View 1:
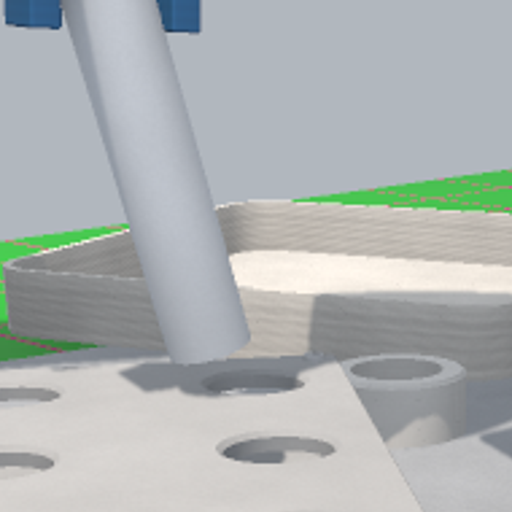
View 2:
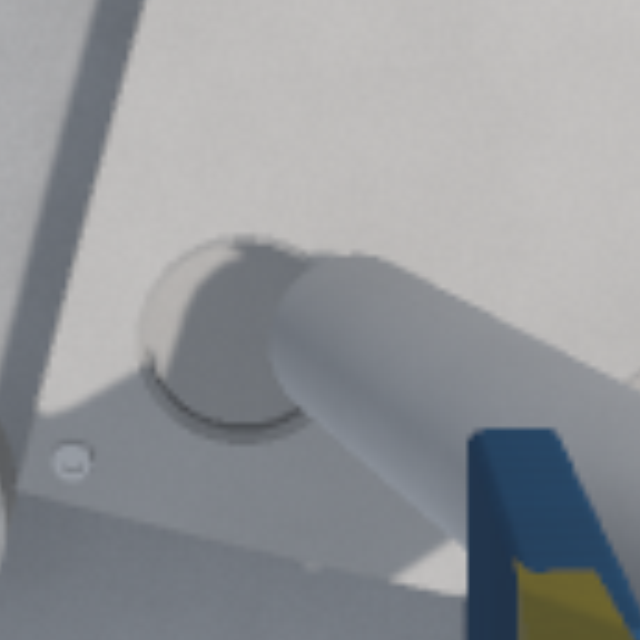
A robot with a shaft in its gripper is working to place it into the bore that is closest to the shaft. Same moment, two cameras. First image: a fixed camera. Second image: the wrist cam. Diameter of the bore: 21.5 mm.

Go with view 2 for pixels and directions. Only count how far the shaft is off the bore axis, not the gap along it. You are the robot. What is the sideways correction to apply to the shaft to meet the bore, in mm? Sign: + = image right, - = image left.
-11 mm

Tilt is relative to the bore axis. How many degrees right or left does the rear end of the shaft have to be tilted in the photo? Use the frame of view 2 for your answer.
14° left.

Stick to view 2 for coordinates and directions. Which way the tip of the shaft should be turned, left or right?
It should be turned to the right.

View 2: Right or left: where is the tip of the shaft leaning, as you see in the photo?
left
